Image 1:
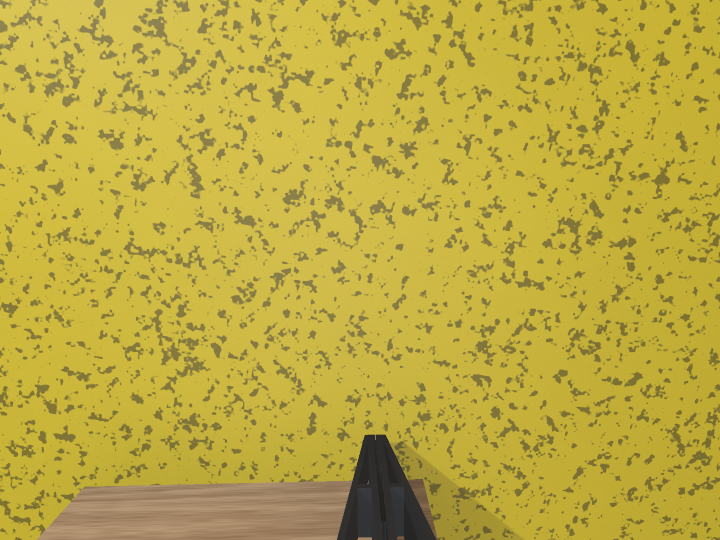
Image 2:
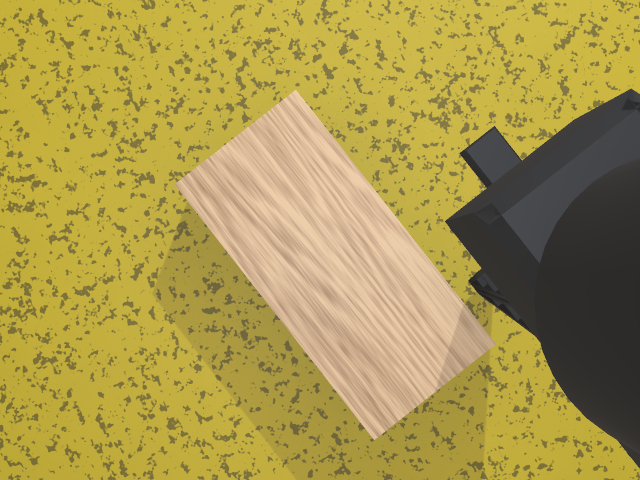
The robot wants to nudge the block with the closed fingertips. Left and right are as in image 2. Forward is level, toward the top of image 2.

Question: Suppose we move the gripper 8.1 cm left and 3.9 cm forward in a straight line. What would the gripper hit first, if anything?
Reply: The block
